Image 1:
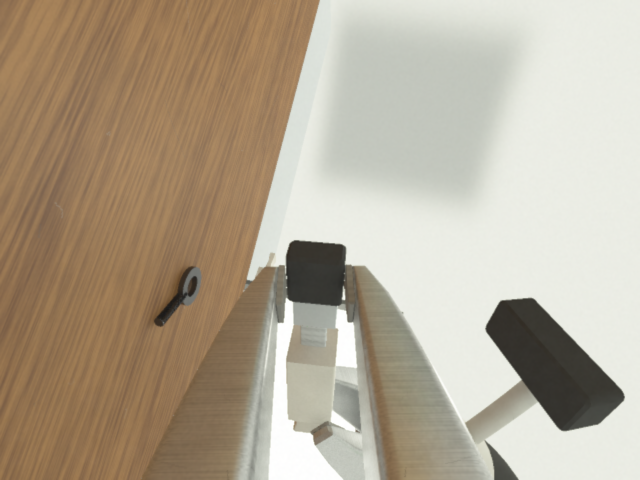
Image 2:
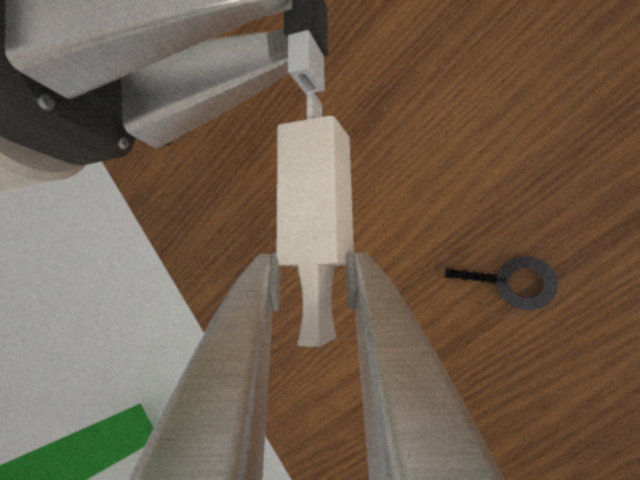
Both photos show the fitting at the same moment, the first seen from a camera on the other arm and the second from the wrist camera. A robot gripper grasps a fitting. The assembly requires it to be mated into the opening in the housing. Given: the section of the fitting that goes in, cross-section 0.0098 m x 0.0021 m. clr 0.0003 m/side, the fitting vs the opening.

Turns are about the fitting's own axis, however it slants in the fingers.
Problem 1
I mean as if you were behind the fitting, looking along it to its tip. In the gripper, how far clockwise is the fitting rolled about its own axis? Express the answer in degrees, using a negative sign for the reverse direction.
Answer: -21.0
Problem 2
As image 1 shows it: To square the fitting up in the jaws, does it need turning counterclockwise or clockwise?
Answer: Counterclockwise
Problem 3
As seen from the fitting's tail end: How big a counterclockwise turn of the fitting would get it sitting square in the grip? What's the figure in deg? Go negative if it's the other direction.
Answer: -21.0
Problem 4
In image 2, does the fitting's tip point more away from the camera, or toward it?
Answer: Away
